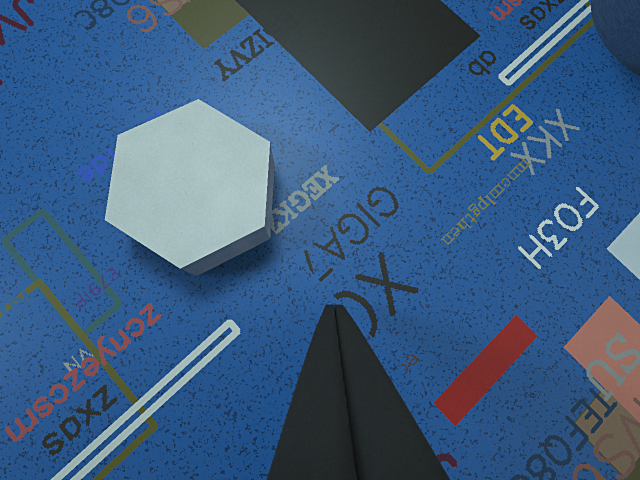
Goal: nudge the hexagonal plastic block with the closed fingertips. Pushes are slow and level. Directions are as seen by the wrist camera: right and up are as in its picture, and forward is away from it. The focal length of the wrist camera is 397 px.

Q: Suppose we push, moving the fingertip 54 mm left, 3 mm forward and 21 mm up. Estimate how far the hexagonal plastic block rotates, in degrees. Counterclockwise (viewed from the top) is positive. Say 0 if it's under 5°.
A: -12

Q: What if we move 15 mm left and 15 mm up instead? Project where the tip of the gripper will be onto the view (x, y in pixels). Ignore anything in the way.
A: (295, 267)

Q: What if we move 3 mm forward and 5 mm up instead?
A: (333, 294)

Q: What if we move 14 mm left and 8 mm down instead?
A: (296, 329)

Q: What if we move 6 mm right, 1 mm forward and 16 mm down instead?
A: (350, 350)

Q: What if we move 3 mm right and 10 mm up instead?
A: (342, 283)
